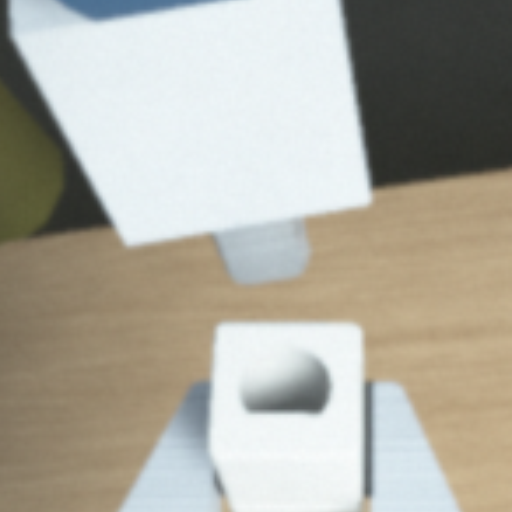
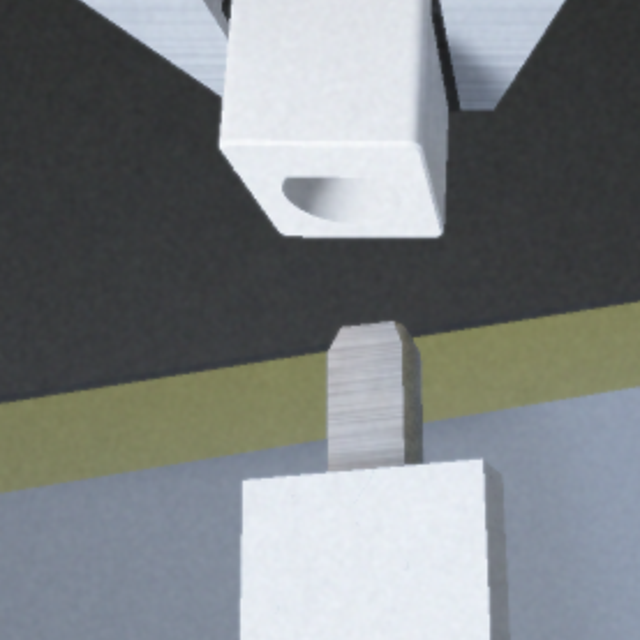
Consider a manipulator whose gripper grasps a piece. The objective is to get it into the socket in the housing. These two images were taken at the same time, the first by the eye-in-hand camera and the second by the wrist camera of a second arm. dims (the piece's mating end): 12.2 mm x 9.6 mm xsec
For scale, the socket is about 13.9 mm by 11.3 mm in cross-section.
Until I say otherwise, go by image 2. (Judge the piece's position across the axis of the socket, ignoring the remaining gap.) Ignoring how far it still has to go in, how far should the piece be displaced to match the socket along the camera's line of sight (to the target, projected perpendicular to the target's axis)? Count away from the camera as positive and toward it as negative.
-12.6 mm

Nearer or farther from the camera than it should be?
farther

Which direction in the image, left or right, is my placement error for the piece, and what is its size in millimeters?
Right, 4.8 mm

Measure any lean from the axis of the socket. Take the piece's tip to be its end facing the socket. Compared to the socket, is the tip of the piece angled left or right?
Left.

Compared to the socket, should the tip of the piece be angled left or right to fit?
Right.

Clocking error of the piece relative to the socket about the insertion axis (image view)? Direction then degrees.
CCW 10 deg

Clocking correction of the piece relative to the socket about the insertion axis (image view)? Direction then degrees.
CW 10 deg

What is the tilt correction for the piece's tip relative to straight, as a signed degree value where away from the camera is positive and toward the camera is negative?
-3°

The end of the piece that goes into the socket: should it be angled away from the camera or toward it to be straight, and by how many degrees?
Toward the camera, 3°

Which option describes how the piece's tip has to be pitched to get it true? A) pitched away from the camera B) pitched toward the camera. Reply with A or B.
B
